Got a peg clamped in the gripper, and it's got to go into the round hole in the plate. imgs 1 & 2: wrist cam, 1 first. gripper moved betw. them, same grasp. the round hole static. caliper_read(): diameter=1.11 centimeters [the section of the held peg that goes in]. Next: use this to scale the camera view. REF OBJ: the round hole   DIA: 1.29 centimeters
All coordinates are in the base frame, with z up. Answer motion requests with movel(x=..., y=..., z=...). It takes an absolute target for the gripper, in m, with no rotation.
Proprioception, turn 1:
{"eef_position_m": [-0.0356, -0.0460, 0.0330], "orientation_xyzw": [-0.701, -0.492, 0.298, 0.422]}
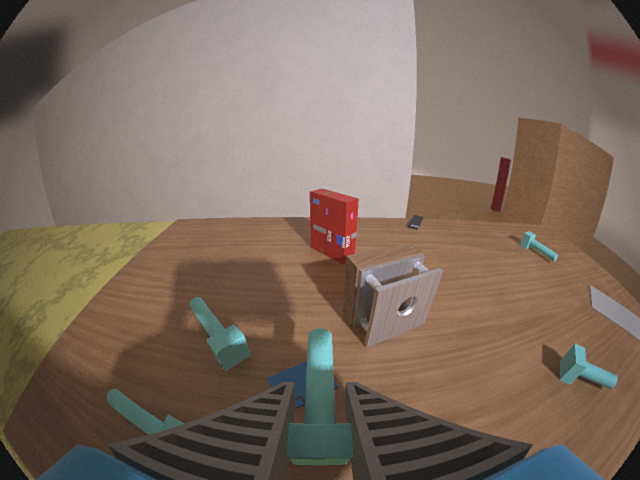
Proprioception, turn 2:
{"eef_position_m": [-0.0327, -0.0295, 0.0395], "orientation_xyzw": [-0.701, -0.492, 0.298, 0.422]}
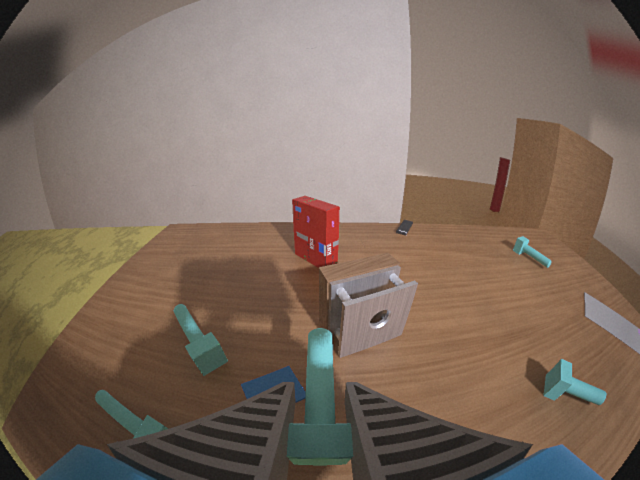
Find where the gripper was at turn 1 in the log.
[-0.0356, -0.0460, 0.0330]
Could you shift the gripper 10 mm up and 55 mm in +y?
movel(x=-0.0327, y=0.0255, z=0.0495)
